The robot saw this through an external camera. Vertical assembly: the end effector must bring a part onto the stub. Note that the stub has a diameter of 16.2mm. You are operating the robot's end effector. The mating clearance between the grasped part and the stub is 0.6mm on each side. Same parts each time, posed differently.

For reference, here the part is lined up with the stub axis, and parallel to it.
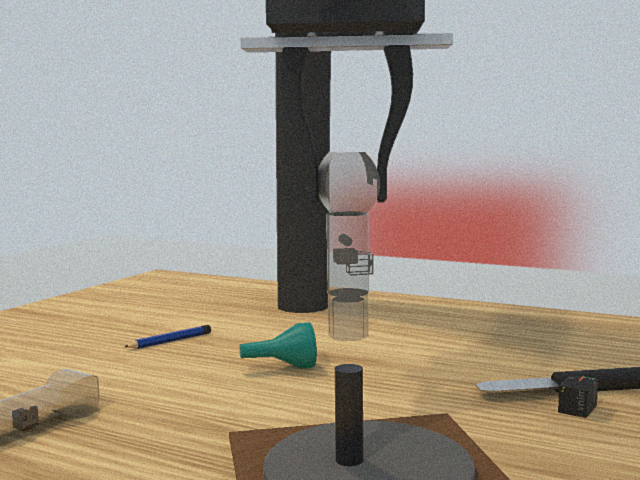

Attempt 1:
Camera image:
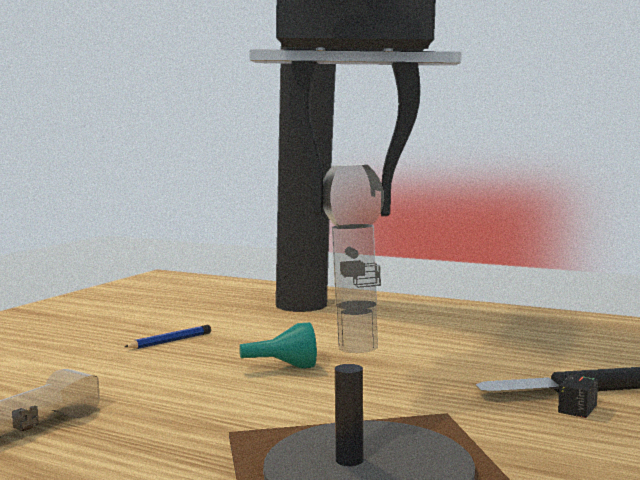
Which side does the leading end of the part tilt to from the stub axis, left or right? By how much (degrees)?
2 degrees right

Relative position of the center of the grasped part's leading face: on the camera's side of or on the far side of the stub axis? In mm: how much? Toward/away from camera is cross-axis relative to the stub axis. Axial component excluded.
1 mm to the far side

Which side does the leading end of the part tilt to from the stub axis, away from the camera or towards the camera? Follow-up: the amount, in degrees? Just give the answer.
1 degree towards
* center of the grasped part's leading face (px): (358, 347)
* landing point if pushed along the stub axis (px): (358, 367)

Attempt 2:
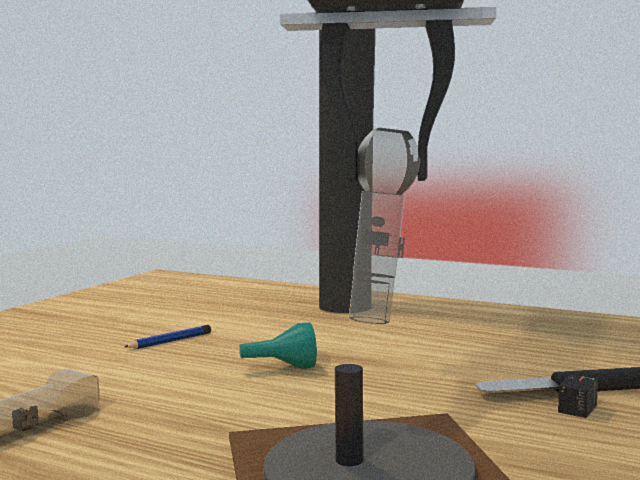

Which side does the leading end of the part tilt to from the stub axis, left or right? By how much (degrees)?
7 degrees left

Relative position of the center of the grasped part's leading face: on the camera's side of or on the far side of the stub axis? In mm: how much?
13 mm to the camera's side

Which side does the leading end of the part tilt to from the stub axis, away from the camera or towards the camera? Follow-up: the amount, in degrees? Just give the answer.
7 degrees towards
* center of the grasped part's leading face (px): (369, 320)
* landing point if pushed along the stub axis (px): (369, 375)

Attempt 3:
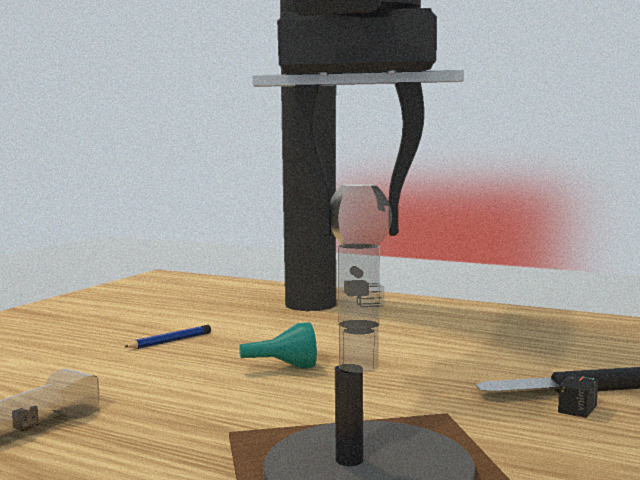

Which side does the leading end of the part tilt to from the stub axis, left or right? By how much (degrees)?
0 degrees

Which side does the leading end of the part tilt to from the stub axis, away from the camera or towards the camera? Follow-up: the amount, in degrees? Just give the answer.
2 degrees towards
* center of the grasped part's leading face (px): (358, 367)
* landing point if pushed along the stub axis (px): (358, 368)

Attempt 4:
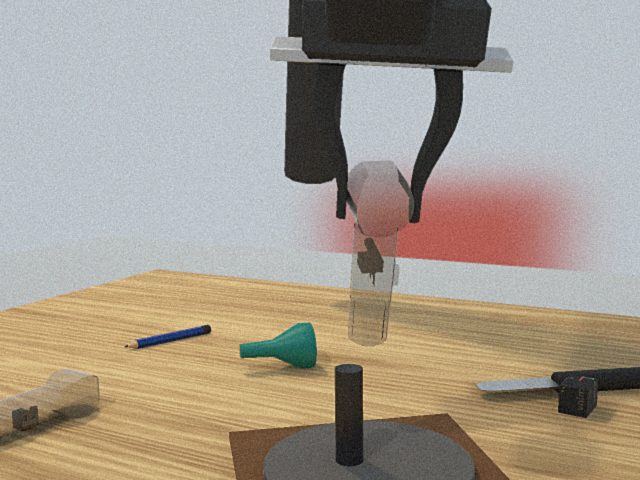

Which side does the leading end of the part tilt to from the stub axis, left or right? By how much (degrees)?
4 degrees left

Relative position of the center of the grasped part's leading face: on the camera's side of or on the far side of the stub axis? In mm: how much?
3 mm to the far side

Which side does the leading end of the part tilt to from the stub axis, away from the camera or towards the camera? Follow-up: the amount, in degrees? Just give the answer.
20 degrees away
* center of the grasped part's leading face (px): (367, 335)
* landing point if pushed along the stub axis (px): (367, 366)

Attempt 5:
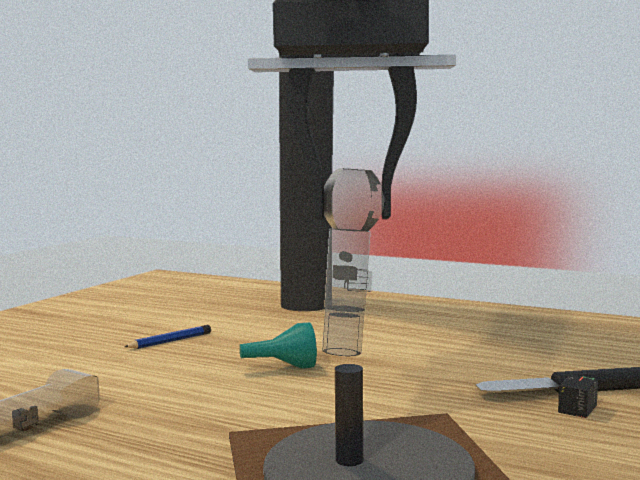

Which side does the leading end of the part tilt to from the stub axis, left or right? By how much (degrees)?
4 degrees left

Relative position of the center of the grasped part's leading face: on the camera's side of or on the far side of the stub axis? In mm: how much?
0 mm

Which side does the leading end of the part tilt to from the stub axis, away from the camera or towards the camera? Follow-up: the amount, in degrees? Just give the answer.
5 degrees towards
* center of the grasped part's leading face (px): (341, 352)
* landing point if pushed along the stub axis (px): (342, 368)

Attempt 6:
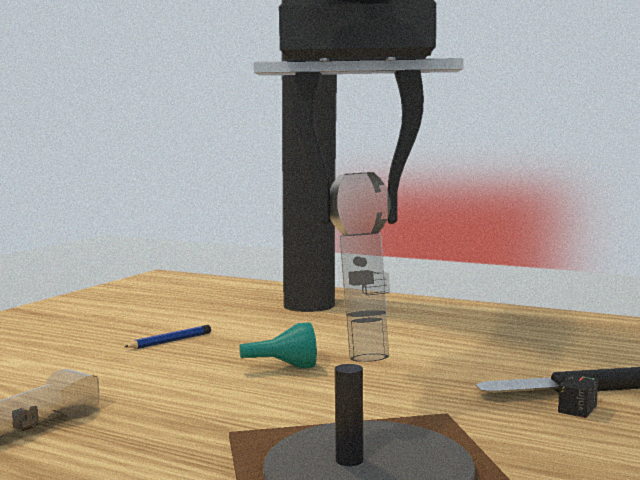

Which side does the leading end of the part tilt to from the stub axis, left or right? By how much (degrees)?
4 degrees right

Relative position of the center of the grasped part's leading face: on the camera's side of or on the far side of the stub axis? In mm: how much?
3 mm to the camera's side

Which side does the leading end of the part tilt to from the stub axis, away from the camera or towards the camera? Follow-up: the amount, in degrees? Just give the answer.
6 degrees towards
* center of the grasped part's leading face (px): (369, 357)
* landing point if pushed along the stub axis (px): (369, 370)

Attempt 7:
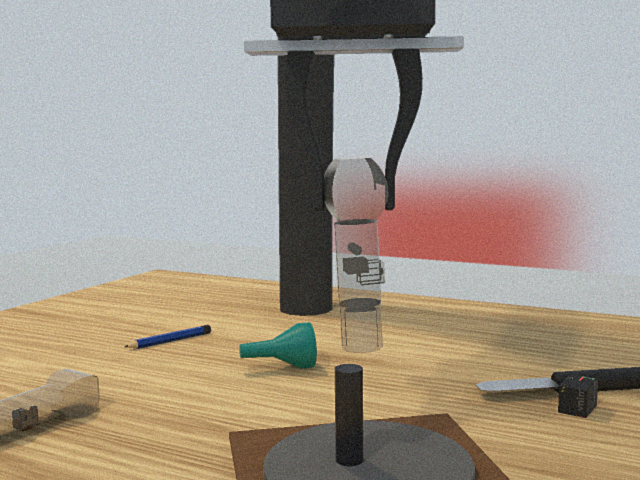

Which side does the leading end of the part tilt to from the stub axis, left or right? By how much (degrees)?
3 degrees right

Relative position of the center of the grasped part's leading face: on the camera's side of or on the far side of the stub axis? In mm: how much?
12 mm to the camera's side

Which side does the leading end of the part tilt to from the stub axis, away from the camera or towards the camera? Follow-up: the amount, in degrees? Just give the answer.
0 degrees
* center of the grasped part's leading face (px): (362, 347)
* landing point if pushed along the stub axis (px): (362, 375)
